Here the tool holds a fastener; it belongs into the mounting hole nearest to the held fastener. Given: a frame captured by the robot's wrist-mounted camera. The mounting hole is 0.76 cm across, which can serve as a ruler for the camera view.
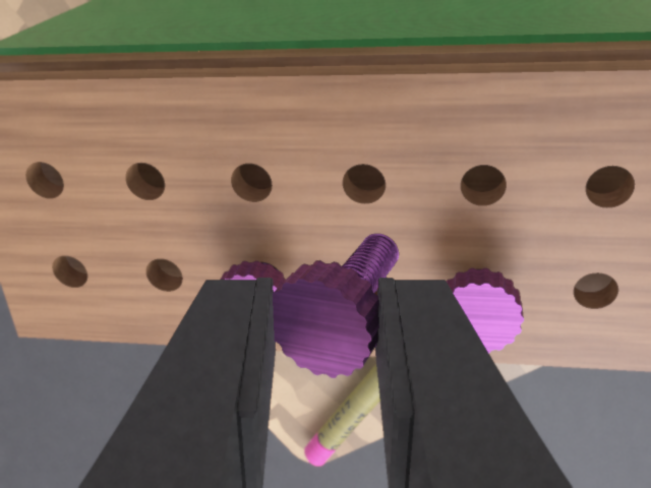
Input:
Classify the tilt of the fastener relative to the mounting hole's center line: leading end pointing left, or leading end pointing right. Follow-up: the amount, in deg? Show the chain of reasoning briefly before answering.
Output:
Leading end at (381, 250)
20 mm back along its center line: (324, 320)
If it were straight, that would be at (364, 329)
The difference has a component of 40.3 px left
At about 7.96 px/mm, that's 40.3 / 7.96 = 5.1 mm
Its tail end leans asin(5.1 / 20) = 15° that way, so its leading end points right
Answer: Right, 15°
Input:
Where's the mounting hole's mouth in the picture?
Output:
(364, 184)
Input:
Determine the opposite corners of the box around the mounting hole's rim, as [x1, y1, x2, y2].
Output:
[342, 164, 385, 203]
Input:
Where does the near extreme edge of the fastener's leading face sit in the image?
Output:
(385, 234)
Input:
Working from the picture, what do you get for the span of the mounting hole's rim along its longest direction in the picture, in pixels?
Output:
44 px
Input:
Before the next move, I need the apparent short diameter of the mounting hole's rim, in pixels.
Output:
40 px
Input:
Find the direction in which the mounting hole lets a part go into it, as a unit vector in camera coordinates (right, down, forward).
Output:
[0.17, -0.49, 0.86]
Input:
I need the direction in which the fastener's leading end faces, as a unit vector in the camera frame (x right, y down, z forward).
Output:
[0.42, -0.44, 0.80]
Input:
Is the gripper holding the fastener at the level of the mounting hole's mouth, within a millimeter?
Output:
No
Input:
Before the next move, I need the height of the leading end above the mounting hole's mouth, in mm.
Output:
19.7 mm
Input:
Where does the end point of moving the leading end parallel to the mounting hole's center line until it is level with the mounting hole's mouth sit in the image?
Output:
(393, 193)
